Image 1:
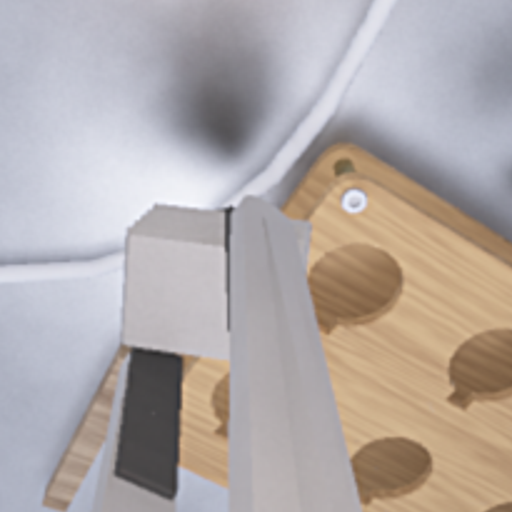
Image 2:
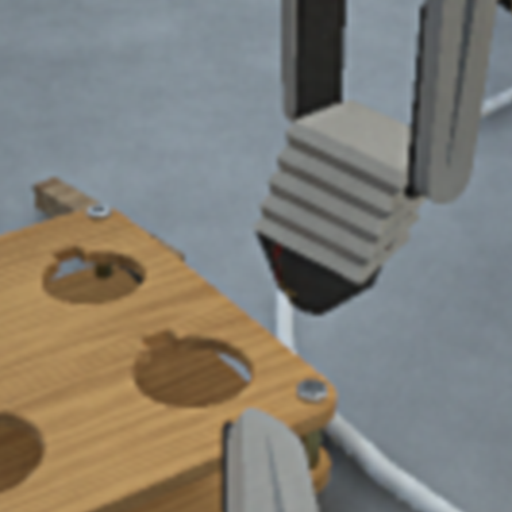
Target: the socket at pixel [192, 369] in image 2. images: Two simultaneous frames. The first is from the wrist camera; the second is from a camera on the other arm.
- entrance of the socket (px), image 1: [354, 287]
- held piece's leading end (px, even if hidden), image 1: [238, 245]
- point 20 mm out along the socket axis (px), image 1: [367, 334]
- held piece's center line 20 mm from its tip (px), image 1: [224, 269]
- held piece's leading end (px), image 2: [307, 302]
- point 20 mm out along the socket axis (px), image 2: [190, 284]
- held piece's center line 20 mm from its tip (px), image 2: [339, 223]
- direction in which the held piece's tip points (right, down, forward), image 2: [-0.28, 0.75, 0.60]
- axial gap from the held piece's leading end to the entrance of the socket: 0.0026 m
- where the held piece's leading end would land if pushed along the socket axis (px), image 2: [306, 313]
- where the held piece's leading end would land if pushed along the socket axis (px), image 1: [238, 239]
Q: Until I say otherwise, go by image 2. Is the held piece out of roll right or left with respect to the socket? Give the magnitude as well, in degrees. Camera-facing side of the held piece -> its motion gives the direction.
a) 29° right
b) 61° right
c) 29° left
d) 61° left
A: a
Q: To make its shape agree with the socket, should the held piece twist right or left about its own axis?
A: left
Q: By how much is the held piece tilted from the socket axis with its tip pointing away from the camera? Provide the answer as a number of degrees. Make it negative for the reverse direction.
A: -4
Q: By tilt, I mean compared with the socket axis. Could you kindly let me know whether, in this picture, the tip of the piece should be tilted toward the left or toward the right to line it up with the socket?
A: The tip should be tilted toward the right.
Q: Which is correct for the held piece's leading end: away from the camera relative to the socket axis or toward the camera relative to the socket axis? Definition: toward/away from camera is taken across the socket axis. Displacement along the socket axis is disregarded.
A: away
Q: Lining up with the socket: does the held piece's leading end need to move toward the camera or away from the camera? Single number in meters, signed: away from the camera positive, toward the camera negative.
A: -0.0218
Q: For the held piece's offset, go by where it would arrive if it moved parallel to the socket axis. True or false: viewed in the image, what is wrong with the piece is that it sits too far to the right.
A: True
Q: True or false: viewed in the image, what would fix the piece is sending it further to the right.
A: False
